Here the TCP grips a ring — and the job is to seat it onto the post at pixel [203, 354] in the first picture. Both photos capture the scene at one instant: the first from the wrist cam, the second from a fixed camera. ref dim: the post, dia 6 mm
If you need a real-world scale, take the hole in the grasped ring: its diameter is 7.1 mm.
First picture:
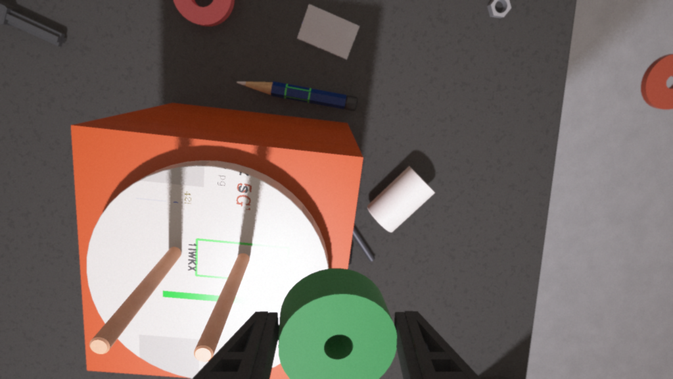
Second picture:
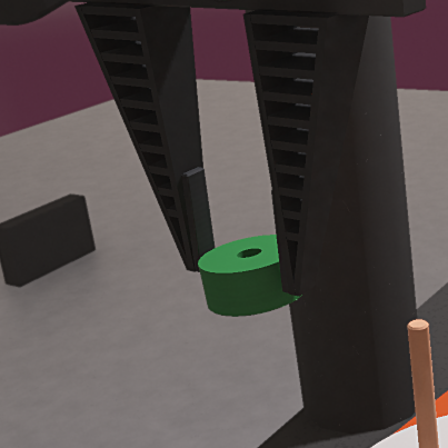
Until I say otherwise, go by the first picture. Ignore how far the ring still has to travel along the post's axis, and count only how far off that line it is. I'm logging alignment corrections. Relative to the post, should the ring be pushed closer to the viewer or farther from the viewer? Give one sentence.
It should be pushed farther from the viewer.

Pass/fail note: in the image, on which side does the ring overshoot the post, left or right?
Right

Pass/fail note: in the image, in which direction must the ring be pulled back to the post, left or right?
Left

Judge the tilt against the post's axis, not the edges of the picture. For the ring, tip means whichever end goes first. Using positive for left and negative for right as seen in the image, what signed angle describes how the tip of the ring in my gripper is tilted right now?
4.2°
